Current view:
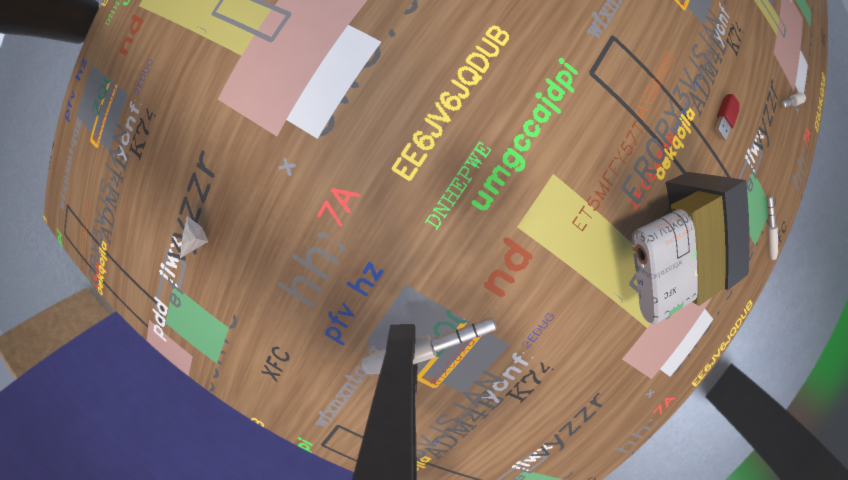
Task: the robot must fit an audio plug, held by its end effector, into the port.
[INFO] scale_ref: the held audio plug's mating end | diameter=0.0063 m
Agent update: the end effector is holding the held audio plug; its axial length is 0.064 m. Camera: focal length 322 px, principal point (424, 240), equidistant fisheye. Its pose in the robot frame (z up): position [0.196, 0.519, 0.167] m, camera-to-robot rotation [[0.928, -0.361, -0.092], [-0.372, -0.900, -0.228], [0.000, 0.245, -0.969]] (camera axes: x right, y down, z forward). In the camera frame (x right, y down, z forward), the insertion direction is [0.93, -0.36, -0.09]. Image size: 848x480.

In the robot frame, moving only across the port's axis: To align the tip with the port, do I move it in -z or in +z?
-z

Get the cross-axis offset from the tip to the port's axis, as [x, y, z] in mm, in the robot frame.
[0.0, 0.1, -2.6]

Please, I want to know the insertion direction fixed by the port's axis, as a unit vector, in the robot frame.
[1.00, 0.00, 0.00]

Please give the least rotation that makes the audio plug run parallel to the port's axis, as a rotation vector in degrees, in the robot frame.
[0, 0, -1]

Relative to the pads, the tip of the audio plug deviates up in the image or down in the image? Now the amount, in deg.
20° up

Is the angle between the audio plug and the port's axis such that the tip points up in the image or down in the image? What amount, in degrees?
0°

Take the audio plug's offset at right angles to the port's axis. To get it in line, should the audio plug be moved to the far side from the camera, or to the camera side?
To the far side from the camera, 2.2 mm.

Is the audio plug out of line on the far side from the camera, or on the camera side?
On the camera side, 2.2 mm.

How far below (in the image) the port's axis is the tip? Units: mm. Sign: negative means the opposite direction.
1.4

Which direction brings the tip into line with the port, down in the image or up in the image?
up

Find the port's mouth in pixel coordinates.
(641, 254)

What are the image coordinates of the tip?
(495, 322)

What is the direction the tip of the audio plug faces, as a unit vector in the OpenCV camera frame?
[0.92, -0.37, -0.09]

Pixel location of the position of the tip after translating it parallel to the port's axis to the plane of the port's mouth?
(644, 255)
